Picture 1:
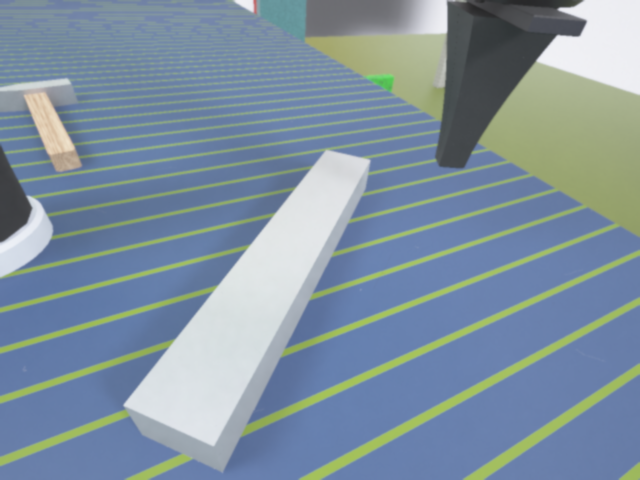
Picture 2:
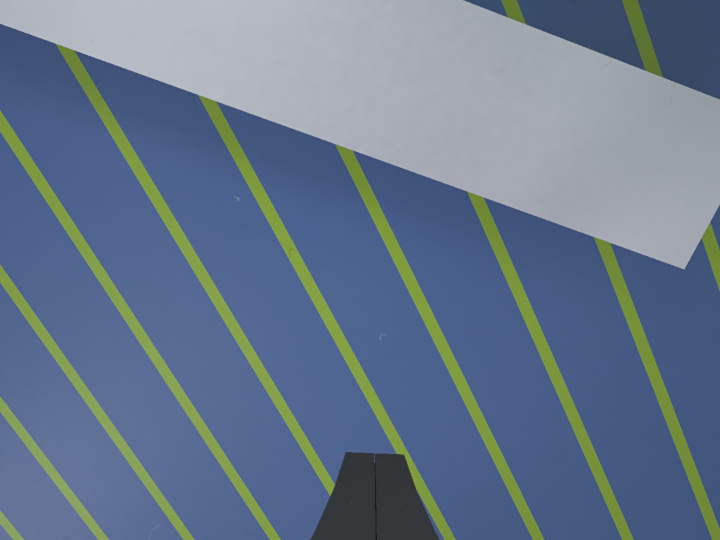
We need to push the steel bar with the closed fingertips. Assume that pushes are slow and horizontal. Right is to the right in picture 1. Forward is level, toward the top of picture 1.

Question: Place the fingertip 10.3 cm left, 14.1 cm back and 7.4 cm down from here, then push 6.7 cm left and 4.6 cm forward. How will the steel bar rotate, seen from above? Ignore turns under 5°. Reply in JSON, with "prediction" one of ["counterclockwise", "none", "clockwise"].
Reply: {"prediction": "clockwise"}

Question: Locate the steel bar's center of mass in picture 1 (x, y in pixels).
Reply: (293, 253)
